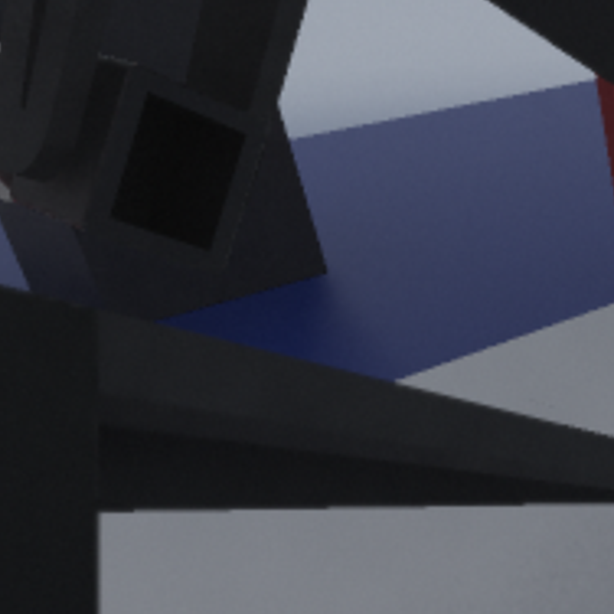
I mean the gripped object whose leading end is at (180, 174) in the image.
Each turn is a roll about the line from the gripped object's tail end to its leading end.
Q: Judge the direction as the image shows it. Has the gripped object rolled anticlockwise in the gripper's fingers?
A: No
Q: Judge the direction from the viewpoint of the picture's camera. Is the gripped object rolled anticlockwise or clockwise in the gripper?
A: Clockwise
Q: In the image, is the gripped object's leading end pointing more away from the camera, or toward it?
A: Toward
